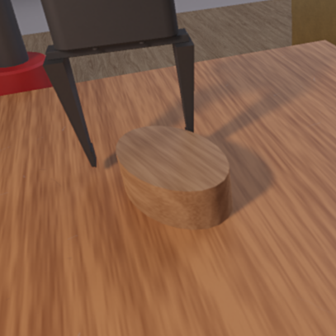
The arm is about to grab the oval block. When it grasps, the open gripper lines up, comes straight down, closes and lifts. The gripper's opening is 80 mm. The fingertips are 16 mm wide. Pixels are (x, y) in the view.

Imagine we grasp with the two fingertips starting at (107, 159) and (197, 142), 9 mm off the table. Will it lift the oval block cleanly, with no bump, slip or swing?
No.
